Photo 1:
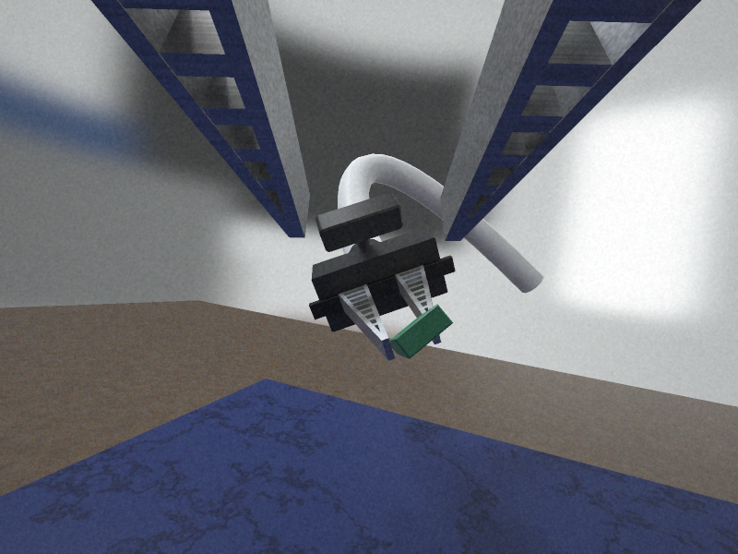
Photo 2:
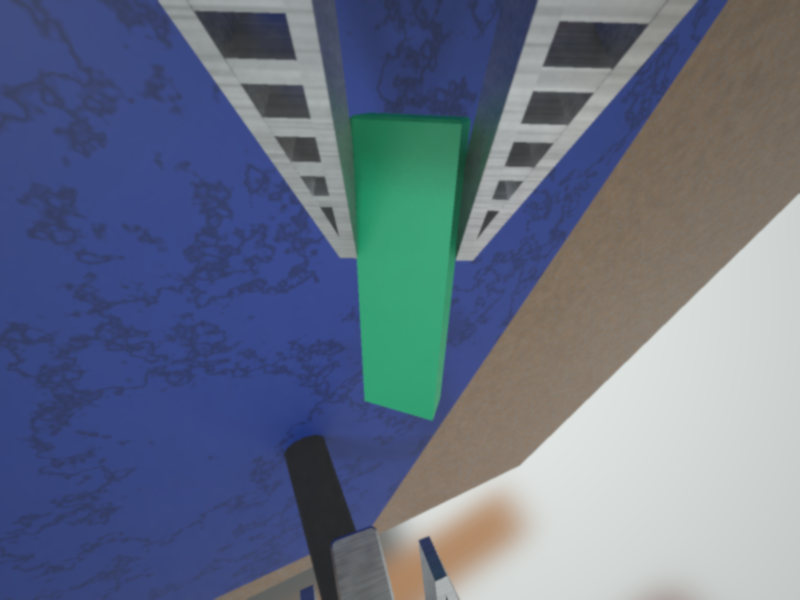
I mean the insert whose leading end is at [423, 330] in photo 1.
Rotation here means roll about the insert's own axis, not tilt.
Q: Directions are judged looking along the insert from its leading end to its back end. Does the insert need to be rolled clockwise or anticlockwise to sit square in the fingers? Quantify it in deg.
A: Clockwise, 19.4 degrees
